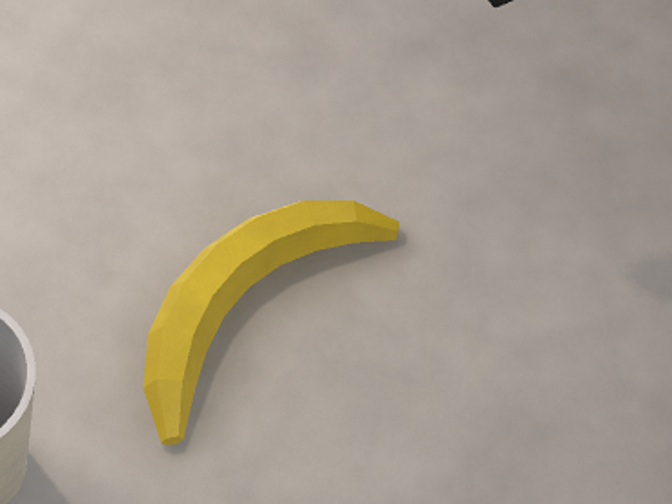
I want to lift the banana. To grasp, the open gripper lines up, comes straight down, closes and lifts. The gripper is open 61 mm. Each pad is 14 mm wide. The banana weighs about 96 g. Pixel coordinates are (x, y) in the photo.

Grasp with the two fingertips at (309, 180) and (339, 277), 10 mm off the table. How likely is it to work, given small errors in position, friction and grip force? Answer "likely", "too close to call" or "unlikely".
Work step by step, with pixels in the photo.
Way in: clear.
The fingers overlap it by 16 mm from their tips.
Width at the pads: 29 mm
Once gripped, the pads press on it about 5° from head-on.
Weight: about 96 g
Center of mass: (241, 281), 57 mm horizontally from the middle of where it's gripped
The pads can hold that.
Answer: likely
